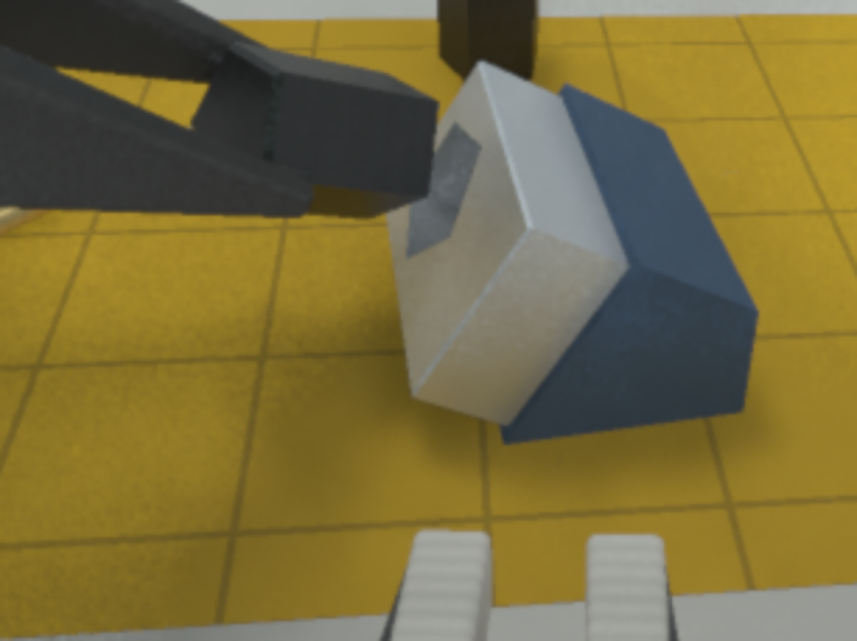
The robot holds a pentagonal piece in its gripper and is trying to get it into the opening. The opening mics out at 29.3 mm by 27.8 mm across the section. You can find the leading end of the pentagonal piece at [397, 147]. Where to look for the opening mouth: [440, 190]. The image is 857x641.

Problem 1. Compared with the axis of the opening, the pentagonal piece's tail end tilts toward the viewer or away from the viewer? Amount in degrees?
20° toward
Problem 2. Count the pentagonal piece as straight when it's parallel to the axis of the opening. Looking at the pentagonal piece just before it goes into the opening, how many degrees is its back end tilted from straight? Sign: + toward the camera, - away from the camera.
+20°
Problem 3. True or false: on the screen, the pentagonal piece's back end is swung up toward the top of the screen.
False
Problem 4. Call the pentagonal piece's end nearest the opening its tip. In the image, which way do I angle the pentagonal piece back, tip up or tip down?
Tip down
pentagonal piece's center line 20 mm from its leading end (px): [309, 134]
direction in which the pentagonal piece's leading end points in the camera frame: [0.68, 0.14, 0.72]
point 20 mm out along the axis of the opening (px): [348, 153]
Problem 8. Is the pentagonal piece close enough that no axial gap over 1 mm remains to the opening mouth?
no
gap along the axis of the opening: 12 mm
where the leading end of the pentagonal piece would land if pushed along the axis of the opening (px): [450, 169]
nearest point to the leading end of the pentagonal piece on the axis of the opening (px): [386, 169]
